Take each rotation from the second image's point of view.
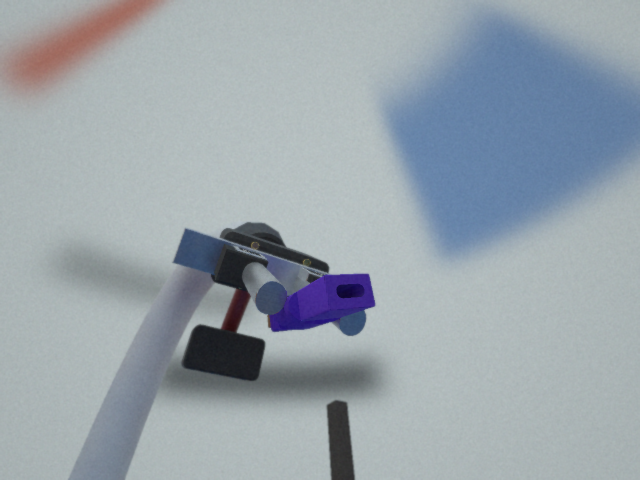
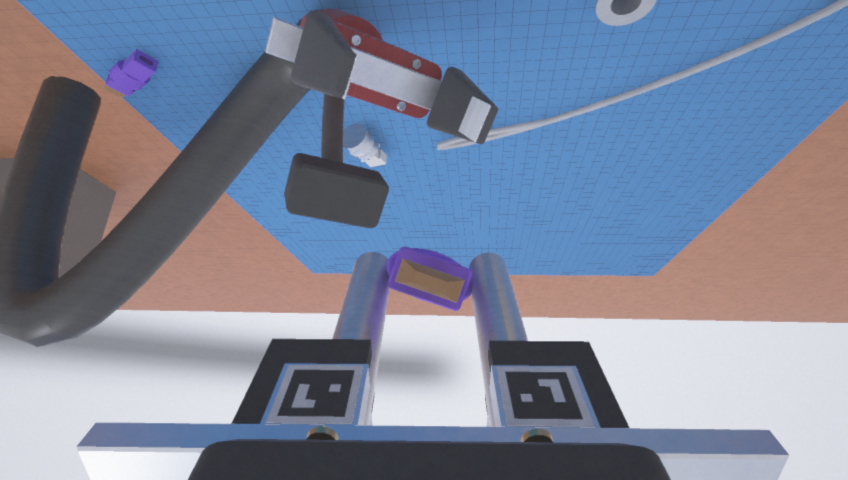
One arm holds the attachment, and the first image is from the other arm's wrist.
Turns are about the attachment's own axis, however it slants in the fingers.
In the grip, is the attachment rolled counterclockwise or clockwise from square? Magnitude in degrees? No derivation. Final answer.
18.8 deg clockwise

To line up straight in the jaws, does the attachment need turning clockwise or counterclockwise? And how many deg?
18.8 deg counterclockwise
